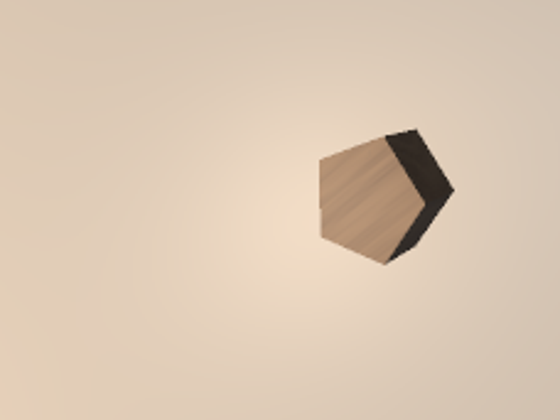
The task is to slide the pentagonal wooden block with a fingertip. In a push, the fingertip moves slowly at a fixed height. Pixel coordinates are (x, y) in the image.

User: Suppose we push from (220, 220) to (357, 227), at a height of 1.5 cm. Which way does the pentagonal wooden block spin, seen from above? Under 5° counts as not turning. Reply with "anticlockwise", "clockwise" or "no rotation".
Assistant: anticlockwise
